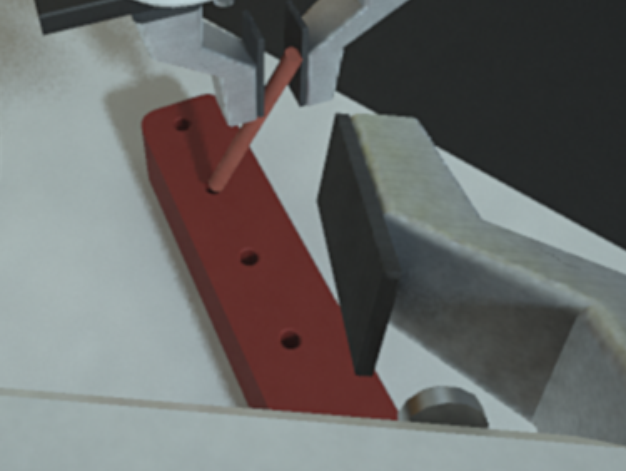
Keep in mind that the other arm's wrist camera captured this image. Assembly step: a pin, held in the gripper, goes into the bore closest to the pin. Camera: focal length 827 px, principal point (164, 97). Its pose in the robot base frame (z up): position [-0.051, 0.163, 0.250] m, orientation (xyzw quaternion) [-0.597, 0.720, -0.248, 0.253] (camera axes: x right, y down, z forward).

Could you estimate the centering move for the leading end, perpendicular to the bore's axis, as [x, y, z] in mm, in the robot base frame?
[3.3, 0.3, 0.0]
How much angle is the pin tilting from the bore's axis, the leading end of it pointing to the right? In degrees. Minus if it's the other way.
-19.8
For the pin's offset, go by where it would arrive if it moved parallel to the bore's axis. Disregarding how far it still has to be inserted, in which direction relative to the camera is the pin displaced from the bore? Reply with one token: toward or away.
toward
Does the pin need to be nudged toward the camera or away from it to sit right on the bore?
Away from it
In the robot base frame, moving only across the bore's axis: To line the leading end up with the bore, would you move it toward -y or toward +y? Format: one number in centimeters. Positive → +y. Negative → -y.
0.03
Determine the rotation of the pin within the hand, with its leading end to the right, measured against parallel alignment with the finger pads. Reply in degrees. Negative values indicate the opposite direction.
-18.5
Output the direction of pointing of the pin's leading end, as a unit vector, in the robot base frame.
[0.09, 0.33, -0.94]
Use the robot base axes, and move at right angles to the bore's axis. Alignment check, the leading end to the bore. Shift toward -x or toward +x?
+x
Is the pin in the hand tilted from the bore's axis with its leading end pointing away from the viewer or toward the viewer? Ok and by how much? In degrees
away, 2.0°
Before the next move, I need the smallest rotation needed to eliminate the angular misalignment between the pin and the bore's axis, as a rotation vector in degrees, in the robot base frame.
[-19, 5, 0]
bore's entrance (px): (213, 185)
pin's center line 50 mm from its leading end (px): (275, 86)
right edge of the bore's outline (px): (221, 185)
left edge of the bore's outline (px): (205, 186)
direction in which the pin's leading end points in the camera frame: [-0.27, 0.61, 0.75]
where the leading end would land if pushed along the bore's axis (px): (216, 194)
